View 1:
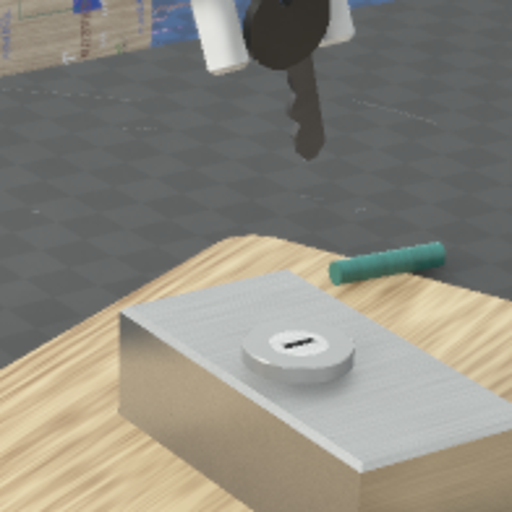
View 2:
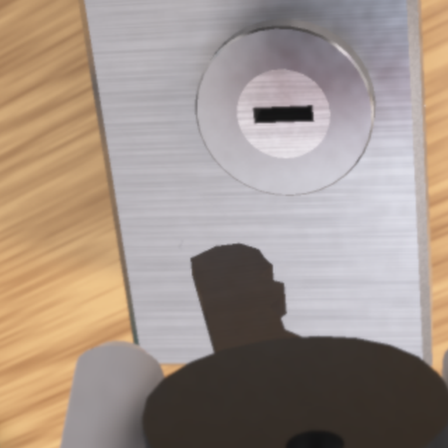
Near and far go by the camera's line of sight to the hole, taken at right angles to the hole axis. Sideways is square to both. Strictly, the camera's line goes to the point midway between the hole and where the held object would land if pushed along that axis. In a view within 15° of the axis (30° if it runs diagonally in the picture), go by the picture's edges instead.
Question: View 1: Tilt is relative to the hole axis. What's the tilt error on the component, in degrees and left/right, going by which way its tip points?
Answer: 10.1° right
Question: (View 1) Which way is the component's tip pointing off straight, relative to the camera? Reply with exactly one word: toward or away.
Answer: away
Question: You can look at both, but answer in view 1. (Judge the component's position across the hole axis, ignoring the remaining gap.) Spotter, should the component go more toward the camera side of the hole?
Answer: No
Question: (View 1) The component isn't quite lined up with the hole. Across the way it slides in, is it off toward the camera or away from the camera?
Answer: toward
